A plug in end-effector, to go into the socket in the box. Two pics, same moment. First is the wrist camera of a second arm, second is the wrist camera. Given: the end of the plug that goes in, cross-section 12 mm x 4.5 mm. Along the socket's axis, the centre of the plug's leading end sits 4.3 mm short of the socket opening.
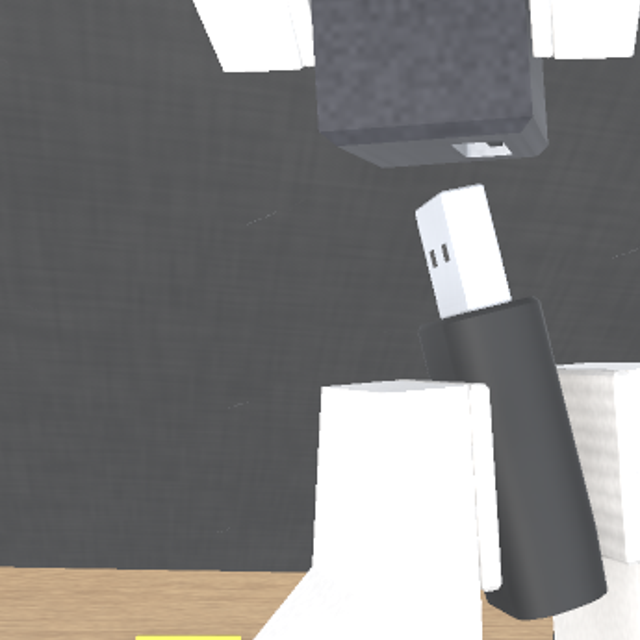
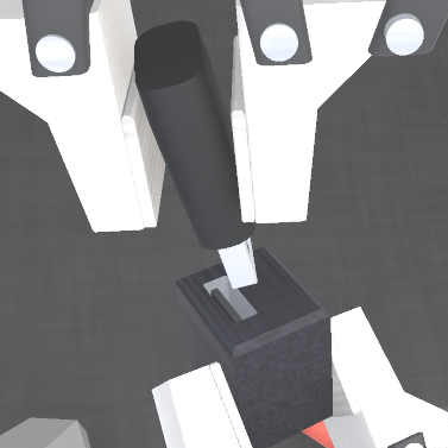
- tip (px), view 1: (447, 197)
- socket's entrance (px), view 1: (483, 149)
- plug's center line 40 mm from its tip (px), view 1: (542, 581)
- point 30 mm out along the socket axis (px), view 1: (503, 450)
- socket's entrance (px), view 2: (229, 298)
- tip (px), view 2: (241, 263)
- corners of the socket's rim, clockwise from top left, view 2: (202, 284), (226, 275), (258, 313), (233, 323)
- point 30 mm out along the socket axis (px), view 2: (207, 150)
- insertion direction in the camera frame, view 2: [0.04, 0.73, 0.69]
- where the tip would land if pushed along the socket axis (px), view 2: (244, 281)
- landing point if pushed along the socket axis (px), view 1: (444, 155)

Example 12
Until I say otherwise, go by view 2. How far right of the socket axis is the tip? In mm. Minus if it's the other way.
3.0

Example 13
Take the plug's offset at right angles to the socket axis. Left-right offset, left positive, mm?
-3.0 mm

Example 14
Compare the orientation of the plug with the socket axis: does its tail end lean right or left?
left

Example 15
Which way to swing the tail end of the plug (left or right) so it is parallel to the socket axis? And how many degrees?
right, 9°

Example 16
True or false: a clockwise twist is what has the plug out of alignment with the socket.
True

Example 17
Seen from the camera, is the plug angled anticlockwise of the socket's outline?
No

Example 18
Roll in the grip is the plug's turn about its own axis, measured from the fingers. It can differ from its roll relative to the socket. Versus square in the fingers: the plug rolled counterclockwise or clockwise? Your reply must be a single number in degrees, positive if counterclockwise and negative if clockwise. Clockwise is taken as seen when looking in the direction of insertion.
6

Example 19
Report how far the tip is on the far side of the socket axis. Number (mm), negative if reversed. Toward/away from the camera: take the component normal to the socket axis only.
4.0

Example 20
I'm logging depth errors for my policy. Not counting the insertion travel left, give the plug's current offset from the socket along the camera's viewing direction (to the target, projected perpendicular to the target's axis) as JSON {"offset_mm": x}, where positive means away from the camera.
{"offset_mm": 4.0}

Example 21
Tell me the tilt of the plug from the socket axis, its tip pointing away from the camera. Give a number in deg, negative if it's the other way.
4

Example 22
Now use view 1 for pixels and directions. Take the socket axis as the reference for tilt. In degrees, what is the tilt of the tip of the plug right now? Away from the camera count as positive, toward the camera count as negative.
+2°

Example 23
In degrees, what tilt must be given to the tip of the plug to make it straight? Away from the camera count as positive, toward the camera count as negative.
-2°
